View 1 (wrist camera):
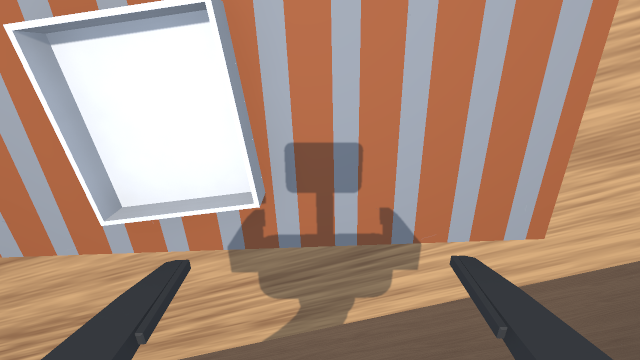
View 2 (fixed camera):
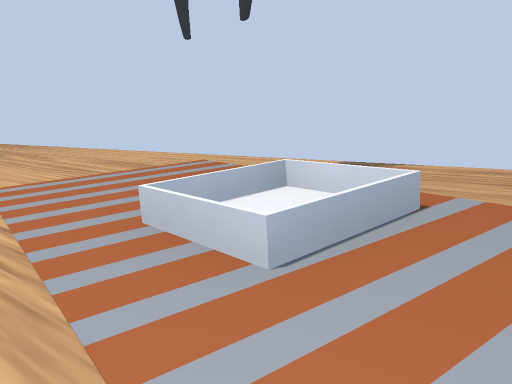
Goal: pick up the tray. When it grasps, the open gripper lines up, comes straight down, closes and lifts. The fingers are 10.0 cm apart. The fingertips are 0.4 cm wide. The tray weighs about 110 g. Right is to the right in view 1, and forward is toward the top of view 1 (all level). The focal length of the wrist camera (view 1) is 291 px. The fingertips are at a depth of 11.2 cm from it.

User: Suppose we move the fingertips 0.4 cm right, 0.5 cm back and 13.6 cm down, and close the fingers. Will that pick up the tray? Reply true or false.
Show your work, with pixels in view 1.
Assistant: Open fingertips: [263, 160] and [384, 159]
Their height above the table: 1.5 cm
Way in: a finger hits the tray at [250, 169].
Answer: false

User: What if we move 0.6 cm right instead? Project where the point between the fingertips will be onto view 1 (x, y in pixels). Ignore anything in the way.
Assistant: [336, 261]

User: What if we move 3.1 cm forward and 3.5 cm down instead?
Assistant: [319, 156]
